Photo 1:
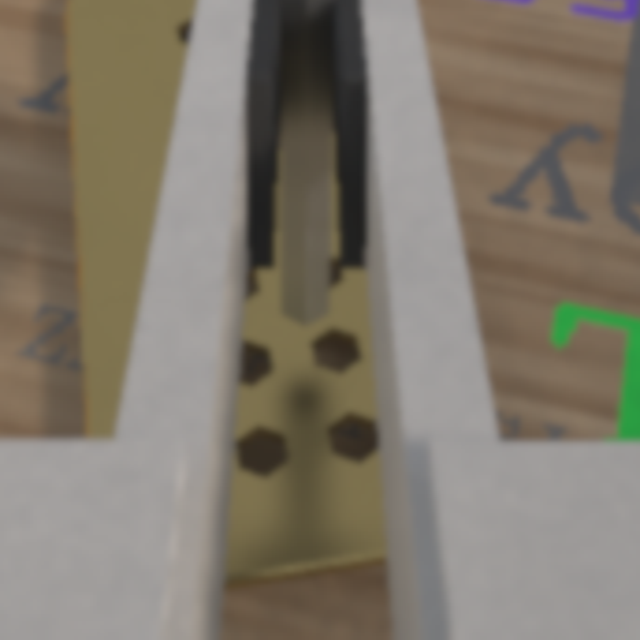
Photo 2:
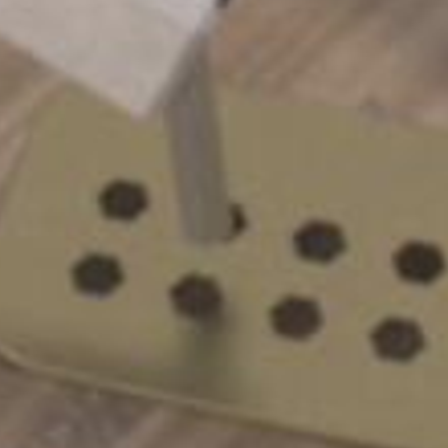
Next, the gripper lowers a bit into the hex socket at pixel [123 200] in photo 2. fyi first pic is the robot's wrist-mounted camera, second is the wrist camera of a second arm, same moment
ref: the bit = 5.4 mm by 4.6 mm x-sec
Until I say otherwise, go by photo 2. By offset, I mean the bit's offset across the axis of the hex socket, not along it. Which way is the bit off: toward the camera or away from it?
Toward the camera, 9 mm.
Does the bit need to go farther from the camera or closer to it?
Farther from the camera, by 9 mm.
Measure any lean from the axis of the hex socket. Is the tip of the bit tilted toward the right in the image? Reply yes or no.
yes
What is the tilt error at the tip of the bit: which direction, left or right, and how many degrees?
Right, 3.9°
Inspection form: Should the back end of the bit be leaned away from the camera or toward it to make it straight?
The back end should be leaned 1.9° toward the camera.
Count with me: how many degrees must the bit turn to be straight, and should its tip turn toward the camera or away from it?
1.9 degrees, away from the camera.
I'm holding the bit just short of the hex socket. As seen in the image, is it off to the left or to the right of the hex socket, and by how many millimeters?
To the right, 8 mm
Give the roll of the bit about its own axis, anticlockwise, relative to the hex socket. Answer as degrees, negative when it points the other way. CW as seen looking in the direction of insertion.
-9.6
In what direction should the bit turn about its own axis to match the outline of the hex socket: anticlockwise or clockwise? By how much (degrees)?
9.6° anticlockwise
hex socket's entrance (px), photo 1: (261, 451)
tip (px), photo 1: (305, 304)
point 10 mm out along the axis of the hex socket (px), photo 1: (260, 385)
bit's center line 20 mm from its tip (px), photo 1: (306, 174)
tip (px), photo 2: (207, 228)
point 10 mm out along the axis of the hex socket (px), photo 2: (119, 139)
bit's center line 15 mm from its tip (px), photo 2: (192, 128)
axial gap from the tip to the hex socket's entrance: 7 mm
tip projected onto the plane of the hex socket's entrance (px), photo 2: (209, 270)
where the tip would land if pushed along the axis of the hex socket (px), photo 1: (305, 350)
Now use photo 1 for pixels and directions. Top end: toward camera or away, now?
toward
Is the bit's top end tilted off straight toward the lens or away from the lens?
Toward the lens, 4.3 degrees.
